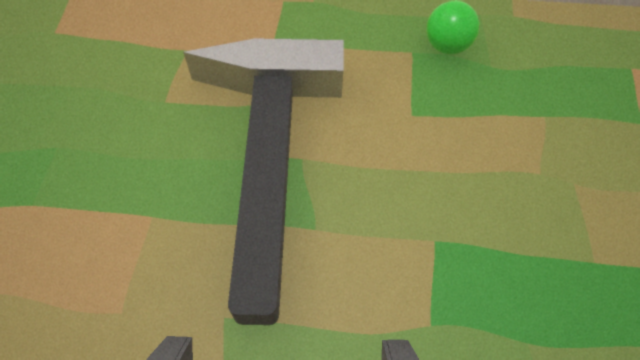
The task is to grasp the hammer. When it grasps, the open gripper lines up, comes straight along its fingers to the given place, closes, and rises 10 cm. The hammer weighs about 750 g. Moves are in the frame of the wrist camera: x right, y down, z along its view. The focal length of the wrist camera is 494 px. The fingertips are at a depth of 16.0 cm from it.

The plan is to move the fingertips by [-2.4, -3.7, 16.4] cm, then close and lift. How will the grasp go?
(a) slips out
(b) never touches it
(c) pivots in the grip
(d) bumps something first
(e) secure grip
c

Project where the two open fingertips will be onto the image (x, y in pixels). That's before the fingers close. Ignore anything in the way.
[220, 208] and [313, 209]

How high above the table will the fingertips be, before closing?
1.0 cm

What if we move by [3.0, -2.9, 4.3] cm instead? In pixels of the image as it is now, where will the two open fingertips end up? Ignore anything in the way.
[292, 245] and [440, 247]

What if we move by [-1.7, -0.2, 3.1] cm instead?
[169, 319] and [327, 322]

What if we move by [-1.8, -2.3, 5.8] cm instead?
[187, 252] and [325, 255]

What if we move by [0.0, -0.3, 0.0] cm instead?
[192, 342] and [381, 345]

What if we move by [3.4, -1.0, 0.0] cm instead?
[299, 322] and [487, 325]

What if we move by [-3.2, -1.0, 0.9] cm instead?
[105, 313] and [284, 315]
